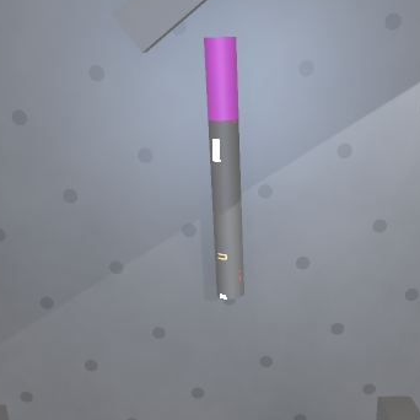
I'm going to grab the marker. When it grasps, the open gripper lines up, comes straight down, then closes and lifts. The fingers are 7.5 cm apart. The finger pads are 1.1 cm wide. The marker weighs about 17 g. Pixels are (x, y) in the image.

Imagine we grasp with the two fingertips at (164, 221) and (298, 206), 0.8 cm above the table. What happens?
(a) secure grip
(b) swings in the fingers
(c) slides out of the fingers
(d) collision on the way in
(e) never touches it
a
